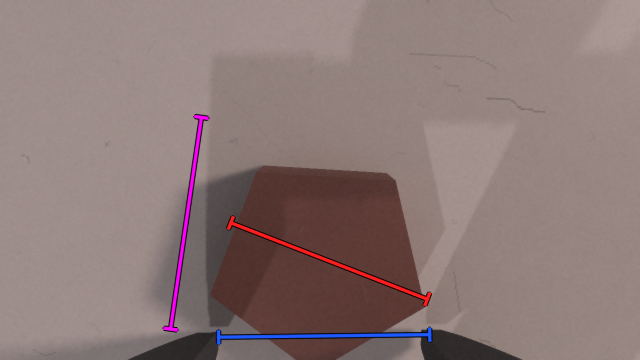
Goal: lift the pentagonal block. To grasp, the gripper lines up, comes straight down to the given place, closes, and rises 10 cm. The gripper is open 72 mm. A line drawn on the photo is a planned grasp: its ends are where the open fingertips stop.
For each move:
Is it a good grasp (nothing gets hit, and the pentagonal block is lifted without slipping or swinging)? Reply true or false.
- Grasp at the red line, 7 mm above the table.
true
